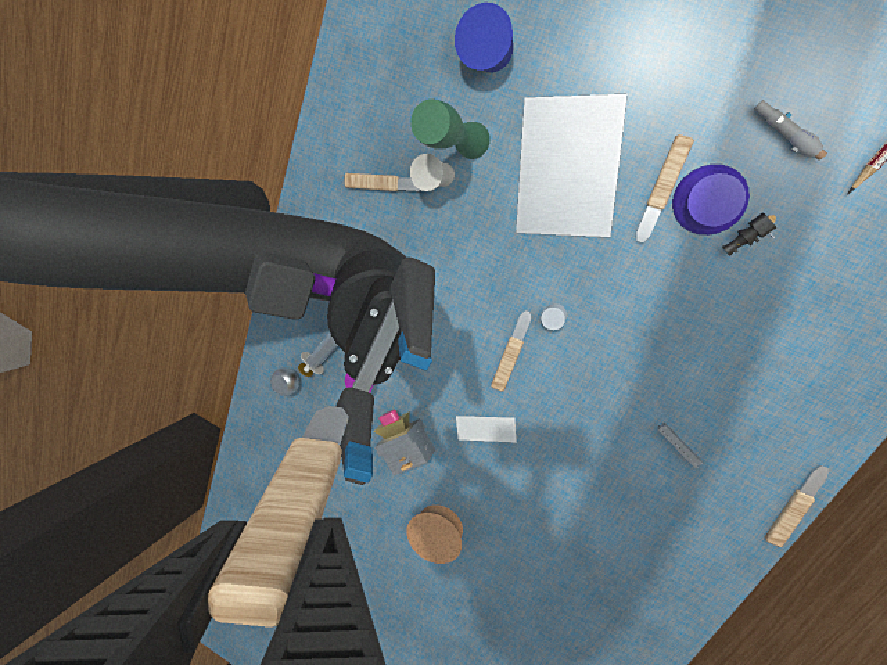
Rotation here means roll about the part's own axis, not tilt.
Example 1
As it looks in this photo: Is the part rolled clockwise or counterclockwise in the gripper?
clockwise
